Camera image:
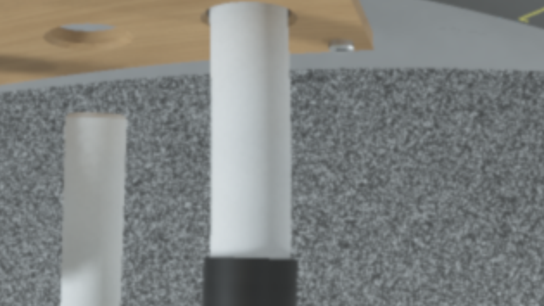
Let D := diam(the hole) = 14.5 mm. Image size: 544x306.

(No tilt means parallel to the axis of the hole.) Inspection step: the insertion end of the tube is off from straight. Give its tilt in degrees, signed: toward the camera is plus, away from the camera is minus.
8°

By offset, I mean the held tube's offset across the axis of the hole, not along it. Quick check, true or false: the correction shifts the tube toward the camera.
True

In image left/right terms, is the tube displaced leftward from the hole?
No
